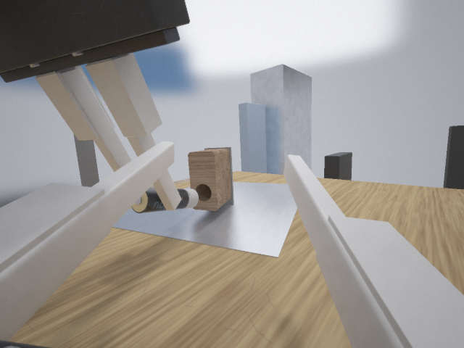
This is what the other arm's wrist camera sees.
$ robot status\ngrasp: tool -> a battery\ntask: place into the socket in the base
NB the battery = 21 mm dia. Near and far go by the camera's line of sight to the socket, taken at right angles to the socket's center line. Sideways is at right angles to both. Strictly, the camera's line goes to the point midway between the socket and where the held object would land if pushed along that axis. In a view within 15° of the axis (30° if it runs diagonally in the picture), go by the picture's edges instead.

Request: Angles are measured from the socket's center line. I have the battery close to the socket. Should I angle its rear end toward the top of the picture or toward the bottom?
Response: Bottom

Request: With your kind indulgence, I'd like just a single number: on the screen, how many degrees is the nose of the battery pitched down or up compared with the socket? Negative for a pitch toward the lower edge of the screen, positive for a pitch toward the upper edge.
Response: -16°
